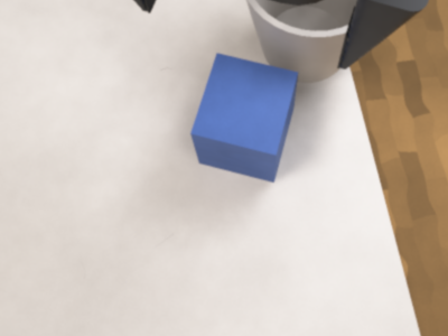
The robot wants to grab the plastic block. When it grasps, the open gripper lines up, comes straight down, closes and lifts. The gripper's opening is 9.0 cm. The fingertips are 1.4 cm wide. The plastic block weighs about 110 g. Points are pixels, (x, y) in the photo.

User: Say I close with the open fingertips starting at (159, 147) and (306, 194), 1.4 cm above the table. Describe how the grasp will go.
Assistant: It's held firmly, and lifts cleanly.
